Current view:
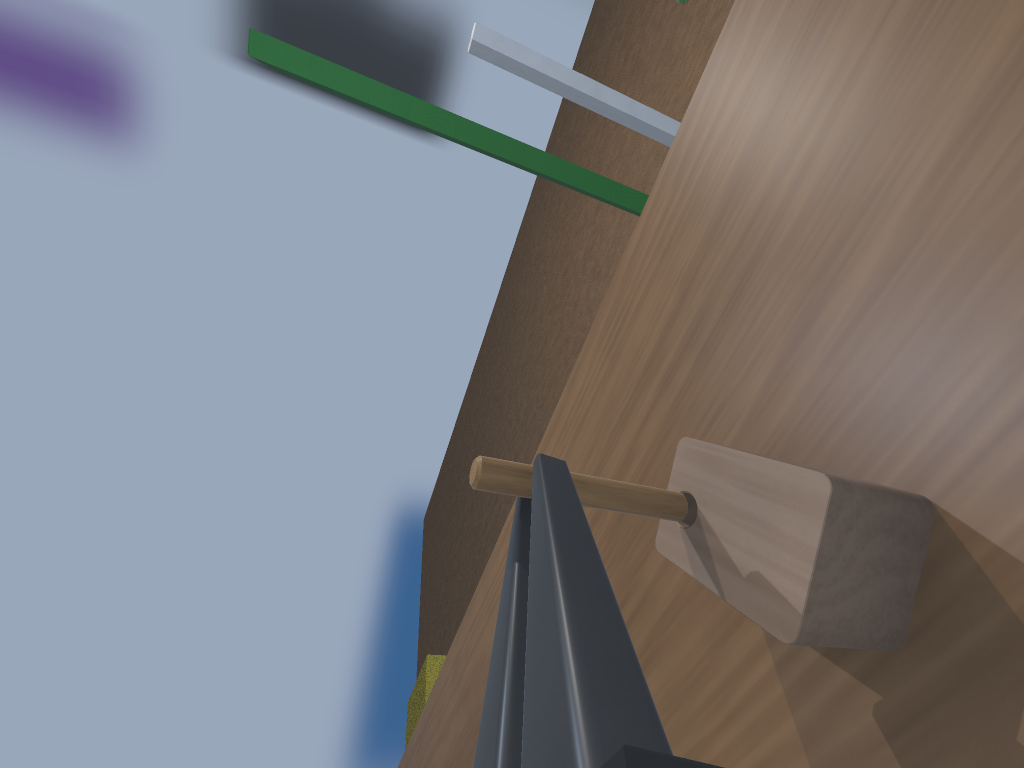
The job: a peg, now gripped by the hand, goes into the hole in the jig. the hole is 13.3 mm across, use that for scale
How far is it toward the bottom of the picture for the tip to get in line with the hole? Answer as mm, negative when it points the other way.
+0.7
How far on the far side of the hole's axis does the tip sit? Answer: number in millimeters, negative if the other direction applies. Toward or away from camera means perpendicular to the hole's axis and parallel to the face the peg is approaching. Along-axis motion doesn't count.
-0.4
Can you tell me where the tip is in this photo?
(680, 507)
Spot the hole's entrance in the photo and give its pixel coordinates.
(683, 509)
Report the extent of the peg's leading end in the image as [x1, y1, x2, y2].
[672, 496, 688, 518]
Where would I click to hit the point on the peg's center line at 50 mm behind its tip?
(569, 488)
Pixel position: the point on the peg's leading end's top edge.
(681, 496)
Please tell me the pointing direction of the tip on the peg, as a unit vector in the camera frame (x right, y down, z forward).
[0.93, 0.22, 0.29]
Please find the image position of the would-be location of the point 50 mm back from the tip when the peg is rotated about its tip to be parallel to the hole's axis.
(569, 488)
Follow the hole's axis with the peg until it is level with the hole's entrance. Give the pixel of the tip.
(684, 507)
